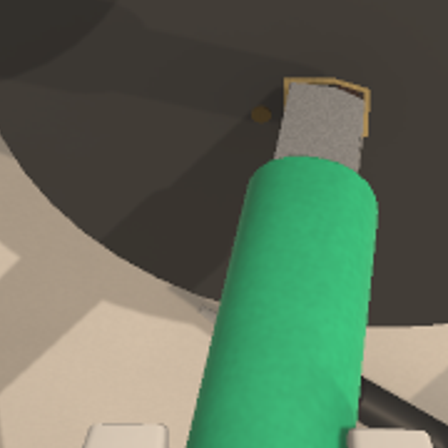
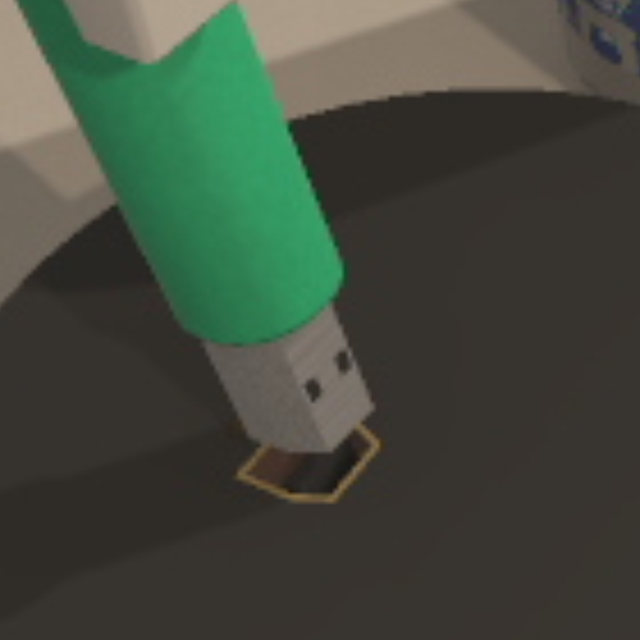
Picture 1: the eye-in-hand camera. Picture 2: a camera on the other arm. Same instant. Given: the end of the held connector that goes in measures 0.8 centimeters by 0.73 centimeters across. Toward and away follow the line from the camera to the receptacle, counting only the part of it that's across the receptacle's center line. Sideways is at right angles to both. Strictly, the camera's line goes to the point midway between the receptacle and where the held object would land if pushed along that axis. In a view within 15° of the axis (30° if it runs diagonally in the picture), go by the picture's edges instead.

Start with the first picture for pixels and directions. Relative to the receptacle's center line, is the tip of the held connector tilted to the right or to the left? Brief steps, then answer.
Tip at (326, 116)
30 mm back along its center line: (283, 370)
If it were straight, that would be at (343, 396)
The difference has a component of 57.6 px to the left
At about 12.81 px/mm, that's 57.6 / 12.81 = 4.5 mm
Its tail end leans asin(4.5 / 30) = 9° that way, so its tip points to the right
Answer: right
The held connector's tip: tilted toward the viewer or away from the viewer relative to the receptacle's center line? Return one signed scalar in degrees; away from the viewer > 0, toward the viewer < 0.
5
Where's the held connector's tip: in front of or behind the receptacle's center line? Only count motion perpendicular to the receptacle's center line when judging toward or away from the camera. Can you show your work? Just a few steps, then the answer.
The first picture: tip at (326, 116), receptacle at (326, 112)
The second picture: tip at (318, 421), receptacle at (313, 454)
Let g be the gap along the axis, d the offset away from the first picture's camera, and s the offset to the right in the first picture
s ≈ 0.0 mm
In the first picture it looks 0.4 mm out along the axis: 0.71 g + 0.7 d = 0.4
In the second picture it looks 2.3 mm out along the axis: 0.69 g - 0.47 d - 0.56 s = 2.3
Solving: g = 2.2 mm, d = -1.7 mm
Answer: in front
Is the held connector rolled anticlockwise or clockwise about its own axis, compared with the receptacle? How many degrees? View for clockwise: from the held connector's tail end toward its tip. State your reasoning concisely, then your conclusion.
Across its tip, its midline runs from (290, 112) to (363, 121)
Matched to the receptacle, that would run from (290, 112) to (363, 120)
So it's rolled about 1° clockwise
Answer: 1 degree clockwise
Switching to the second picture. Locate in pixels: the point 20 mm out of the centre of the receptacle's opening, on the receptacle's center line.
(234, 269)
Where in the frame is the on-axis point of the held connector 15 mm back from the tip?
(247, 263)
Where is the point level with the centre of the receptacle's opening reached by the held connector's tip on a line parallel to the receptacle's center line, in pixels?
(325, 440)
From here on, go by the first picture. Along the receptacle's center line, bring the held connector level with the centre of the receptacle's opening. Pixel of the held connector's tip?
(325, 100)
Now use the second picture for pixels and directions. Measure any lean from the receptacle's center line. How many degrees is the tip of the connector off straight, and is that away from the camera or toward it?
10°, toward the camera
